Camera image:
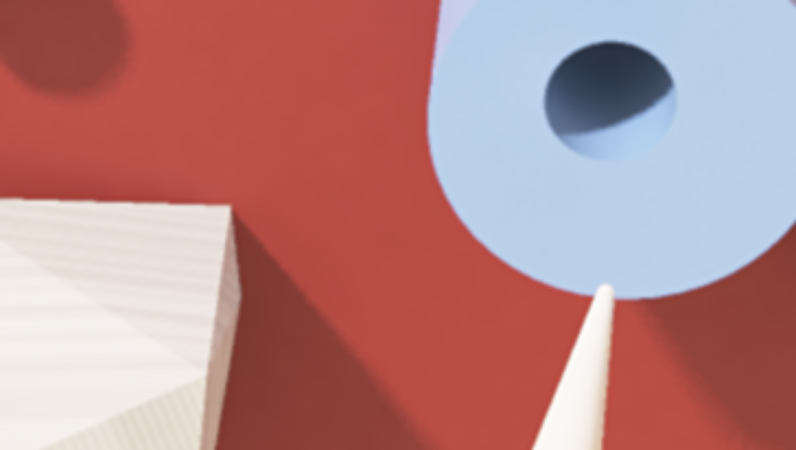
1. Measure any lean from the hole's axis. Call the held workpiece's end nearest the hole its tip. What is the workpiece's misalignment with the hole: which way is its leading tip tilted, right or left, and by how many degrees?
Right, 9 degrees
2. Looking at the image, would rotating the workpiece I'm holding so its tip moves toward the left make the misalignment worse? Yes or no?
No
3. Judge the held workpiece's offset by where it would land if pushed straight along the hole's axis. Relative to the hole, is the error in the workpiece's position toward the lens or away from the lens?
Away from the lens
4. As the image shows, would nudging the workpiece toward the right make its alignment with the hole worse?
No
